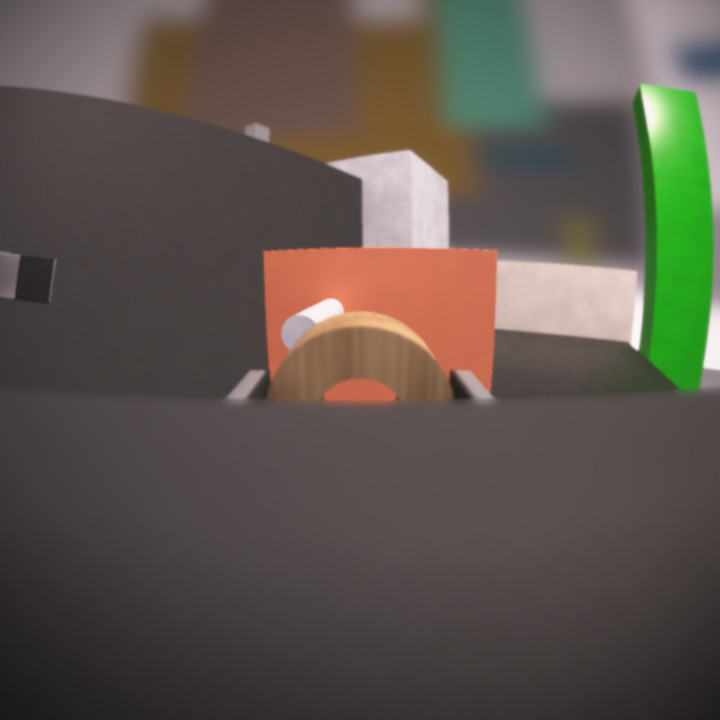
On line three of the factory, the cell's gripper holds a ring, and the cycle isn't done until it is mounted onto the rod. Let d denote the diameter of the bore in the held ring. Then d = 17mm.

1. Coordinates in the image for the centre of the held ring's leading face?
(359, 390)
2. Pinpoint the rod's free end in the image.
(300, 334)
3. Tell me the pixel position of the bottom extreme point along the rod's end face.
(300, 353)
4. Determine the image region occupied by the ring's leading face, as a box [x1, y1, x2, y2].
[281, 311, 438, 457]
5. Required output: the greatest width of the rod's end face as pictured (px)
39 px
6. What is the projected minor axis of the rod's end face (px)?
38 px
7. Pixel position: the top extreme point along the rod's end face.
(299, 314)
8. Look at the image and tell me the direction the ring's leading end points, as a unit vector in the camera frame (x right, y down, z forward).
[0.00, -0.29, 0.96]
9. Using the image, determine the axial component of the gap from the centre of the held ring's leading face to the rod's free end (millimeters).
12.3 mm
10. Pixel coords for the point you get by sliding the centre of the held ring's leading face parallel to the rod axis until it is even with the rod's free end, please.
(363, 375)
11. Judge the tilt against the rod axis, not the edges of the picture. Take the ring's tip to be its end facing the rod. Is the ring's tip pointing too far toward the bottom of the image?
No
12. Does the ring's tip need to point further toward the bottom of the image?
Yes
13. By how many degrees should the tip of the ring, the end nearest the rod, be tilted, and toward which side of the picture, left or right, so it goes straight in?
4° to the right
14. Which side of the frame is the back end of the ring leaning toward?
Right
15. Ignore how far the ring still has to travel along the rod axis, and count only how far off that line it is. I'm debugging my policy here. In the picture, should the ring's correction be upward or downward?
Upward
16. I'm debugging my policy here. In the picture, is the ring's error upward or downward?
Downward
